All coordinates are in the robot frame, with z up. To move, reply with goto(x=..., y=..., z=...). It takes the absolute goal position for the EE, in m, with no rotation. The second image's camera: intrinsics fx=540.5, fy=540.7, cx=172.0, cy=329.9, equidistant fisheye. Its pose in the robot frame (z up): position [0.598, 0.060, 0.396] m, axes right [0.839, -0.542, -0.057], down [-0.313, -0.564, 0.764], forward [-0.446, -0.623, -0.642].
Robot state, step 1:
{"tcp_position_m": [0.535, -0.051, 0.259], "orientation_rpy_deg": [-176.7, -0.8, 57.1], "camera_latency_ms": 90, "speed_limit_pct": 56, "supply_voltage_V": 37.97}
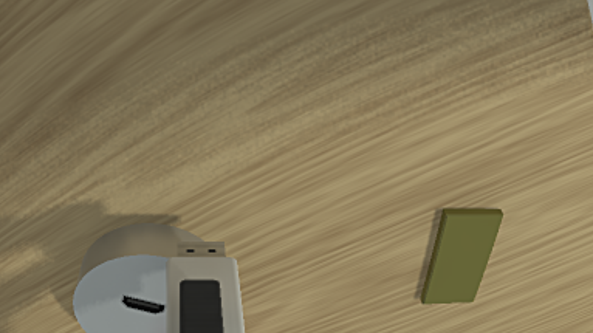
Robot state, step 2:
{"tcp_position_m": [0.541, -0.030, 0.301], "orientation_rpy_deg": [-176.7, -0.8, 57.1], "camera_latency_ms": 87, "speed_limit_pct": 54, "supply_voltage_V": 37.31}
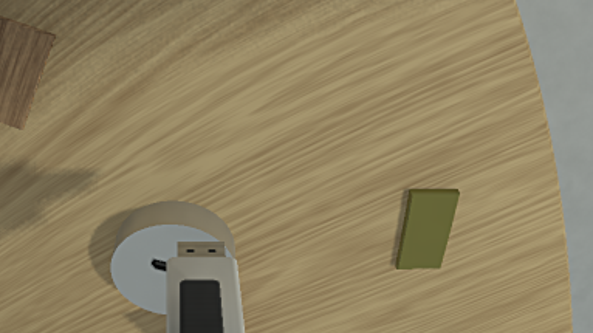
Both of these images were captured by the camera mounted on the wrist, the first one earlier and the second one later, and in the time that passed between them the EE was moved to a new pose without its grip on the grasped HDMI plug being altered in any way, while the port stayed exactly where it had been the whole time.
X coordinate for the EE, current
0.541 m
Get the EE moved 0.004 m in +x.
goto(x=0.545, y=-0.030, z=0.301)
